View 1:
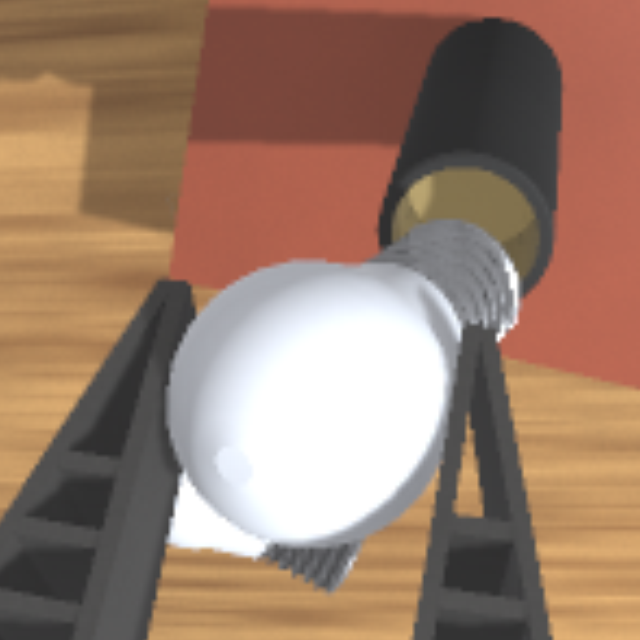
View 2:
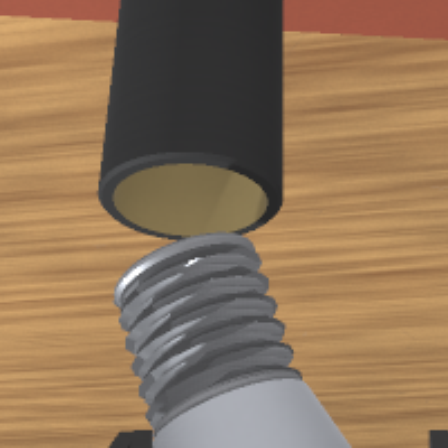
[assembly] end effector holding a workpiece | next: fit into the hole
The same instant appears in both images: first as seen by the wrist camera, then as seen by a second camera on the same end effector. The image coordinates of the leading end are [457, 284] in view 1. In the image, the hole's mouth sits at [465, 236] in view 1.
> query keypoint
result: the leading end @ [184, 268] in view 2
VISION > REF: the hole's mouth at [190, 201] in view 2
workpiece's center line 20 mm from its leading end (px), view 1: [361, 362]
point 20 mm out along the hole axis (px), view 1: [447, 329]
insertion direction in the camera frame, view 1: [0.15, -0.46, 0.88]
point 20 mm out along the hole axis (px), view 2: [177, 414]
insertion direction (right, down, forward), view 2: [0.00, -0.76, 0.65]
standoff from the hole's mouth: 7.5 mm
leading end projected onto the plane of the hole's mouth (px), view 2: [188, 194]
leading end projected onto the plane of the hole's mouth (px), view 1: [464, 251]
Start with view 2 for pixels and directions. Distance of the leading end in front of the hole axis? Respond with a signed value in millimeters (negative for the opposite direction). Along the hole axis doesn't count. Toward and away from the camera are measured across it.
1.6
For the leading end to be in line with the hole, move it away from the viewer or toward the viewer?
away
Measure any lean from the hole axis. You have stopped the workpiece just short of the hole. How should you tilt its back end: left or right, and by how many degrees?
Left, 20.1°
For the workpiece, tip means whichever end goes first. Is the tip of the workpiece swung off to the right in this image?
No.
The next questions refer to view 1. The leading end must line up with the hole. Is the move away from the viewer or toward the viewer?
toward
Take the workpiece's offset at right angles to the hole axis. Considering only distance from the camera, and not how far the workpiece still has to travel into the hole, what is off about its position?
It is too far from the camera
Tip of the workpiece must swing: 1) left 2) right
1
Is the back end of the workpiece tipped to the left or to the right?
left
